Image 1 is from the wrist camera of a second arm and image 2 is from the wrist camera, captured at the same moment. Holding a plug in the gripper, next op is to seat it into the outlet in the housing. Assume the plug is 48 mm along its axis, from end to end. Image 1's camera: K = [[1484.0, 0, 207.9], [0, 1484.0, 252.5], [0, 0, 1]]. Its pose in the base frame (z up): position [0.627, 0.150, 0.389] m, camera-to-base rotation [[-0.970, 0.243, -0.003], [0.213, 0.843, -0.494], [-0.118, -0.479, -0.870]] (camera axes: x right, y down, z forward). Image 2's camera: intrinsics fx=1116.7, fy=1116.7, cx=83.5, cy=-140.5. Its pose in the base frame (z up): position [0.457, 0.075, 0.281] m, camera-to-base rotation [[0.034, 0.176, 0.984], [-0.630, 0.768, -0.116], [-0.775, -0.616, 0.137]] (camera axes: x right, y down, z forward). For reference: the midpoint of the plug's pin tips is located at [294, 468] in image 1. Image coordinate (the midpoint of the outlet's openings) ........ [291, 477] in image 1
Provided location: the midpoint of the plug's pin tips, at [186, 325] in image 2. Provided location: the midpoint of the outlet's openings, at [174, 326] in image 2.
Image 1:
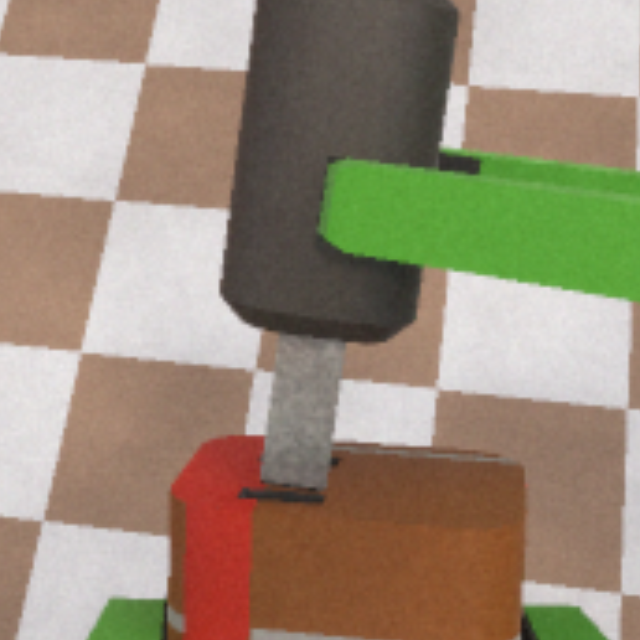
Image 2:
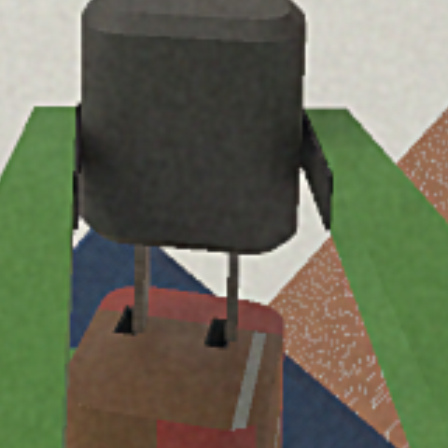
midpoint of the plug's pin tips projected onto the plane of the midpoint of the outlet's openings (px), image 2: [186, 328]
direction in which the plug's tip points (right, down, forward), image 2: [0.00, 0.98, 0.19]
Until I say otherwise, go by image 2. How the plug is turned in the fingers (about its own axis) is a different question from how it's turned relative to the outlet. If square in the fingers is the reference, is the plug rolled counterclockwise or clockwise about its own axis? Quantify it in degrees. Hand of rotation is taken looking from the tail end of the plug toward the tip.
clockwise, 8.6°
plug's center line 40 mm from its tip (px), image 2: [192, 55]
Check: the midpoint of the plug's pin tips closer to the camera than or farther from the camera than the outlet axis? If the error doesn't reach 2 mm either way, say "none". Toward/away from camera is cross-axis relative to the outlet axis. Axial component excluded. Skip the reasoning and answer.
none
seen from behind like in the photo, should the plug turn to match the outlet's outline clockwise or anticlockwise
clockwise
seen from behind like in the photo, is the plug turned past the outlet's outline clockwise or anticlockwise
anticlockwise
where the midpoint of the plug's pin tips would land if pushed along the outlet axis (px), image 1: [294, 472]
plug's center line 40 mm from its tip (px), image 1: [348, 62]
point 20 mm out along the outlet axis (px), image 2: [177, 189]
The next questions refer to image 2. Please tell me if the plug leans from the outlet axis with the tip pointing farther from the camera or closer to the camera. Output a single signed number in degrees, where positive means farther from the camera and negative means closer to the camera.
5.6
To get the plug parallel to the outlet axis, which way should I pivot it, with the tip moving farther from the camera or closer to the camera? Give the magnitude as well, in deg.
closer, 5.6°
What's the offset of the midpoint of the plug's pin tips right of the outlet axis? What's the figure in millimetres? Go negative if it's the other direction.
1.6
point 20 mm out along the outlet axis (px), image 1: [297, 274]
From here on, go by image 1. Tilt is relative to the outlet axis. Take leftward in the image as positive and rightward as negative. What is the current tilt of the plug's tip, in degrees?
5.6°
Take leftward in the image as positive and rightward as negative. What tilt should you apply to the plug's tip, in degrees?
-5.6°
